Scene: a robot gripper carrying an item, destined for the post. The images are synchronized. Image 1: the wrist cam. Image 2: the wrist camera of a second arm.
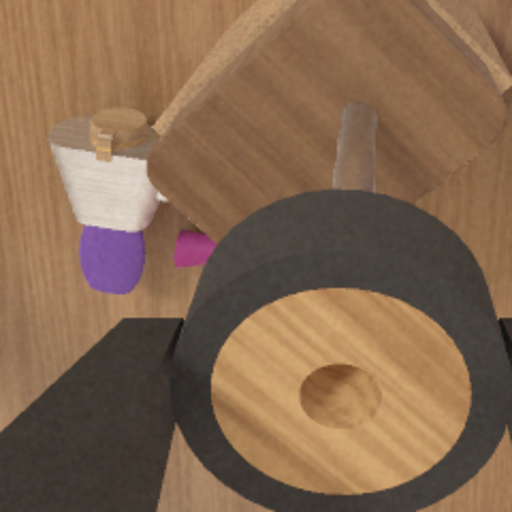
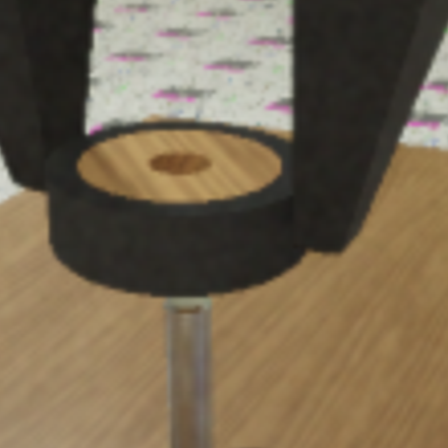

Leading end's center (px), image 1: (342, 316)
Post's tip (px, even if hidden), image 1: (348, 256)
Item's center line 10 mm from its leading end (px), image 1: (341, 371)
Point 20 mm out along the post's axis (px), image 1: (341, 351)
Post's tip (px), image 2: (187, 298)
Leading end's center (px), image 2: (180, 240)
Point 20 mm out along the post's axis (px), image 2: (184, 192)
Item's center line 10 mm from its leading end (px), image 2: (180, 185)
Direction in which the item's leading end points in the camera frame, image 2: [-0.01, 0.86, 0.51]
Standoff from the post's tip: 11.8 mm
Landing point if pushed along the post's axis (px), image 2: (182, 302)
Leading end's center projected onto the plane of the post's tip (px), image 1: (346, 264)

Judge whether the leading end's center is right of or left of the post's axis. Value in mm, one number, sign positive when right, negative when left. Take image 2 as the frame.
-1.0

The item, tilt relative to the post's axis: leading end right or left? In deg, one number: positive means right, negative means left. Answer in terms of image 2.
-2

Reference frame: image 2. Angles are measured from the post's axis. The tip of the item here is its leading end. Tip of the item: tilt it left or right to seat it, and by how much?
Right by 2°

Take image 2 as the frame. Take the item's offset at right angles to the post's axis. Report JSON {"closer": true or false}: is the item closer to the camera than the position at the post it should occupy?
{"closer": true}

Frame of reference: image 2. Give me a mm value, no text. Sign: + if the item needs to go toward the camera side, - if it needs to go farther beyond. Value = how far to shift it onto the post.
-1.2

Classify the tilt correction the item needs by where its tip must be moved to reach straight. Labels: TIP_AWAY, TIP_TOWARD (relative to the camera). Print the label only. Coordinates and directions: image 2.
TIP_TOWARD

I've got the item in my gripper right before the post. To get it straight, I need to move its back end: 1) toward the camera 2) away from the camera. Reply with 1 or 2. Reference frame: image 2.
2

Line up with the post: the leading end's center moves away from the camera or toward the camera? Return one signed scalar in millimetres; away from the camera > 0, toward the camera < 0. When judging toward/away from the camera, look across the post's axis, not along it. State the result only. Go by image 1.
-1.5

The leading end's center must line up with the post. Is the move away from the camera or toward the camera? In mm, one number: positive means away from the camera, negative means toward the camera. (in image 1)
-1.5

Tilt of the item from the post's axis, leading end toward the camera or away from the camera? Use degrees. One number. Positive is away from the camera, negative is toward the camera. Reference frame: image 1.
-1

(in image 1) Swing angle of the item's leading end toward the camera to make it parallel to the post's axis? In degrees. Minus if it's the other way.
-1
